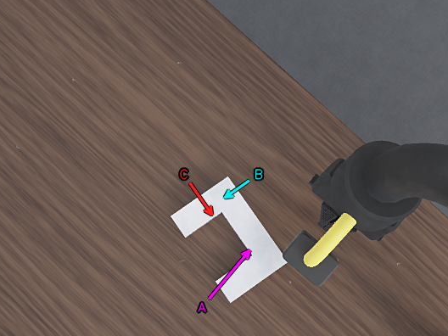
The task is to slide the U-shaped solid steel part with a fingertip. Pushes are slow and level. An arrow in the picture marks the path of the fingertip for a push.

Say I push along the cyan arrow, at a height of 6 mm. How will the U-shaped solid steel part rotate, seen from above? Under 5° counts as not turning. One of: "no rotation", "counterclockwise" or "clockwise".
counterclockwise
